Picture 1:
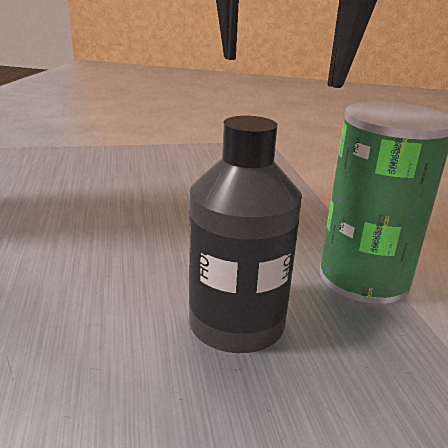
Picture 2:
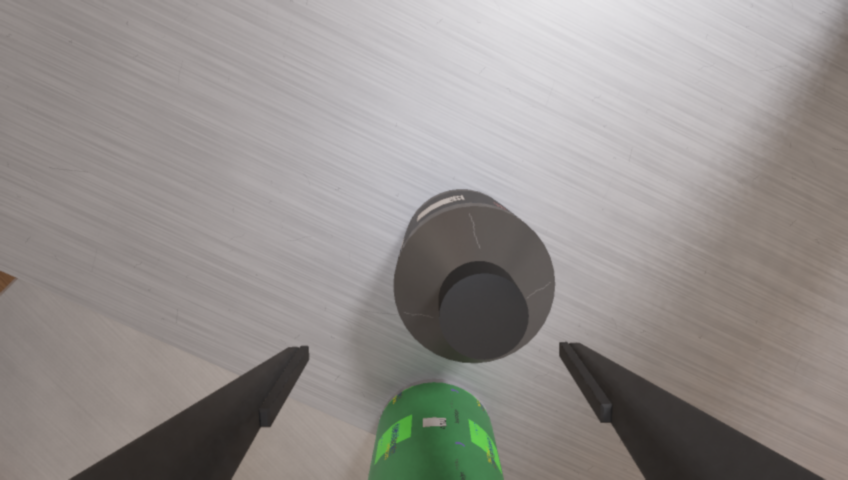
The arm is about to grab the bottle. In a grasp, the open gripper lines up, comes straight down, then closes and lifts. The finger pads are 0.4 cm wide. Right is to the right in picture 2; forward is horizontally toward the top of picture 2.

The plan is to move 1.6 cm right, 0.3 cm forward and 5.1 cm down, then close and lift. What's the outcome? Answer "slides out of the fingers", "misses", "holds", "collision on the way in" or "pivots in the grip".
holds
